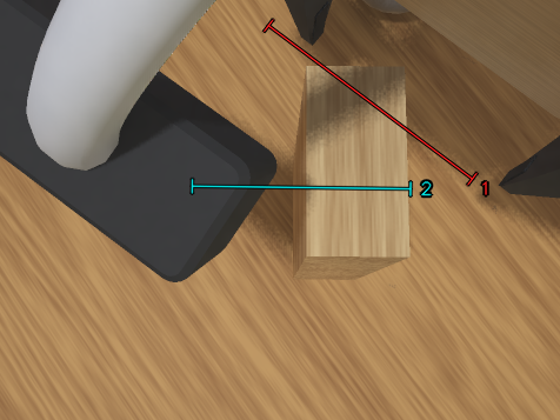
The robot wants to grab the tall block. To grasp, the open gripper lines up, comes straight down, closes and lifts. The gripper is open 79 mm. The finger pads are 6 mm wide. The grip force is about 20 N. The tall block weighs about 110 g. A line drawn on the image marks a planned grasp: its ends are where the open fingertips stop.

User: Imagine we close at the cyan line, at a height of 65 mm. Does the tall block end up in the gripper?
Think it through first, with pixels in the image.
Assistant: Open fingertips: (192, 186) and (410, 188)
Way in: clear.
The fingers overlap it by 46 mm from their tips.
Width at the pads: 35 mm
Once gripped, the pads press on it head-on.
Weight: about 110 g
Center of mass: (336, 196), 2 mm horizontally from the middle of where it's gripped
The pads can hold that.
Answer: Yes
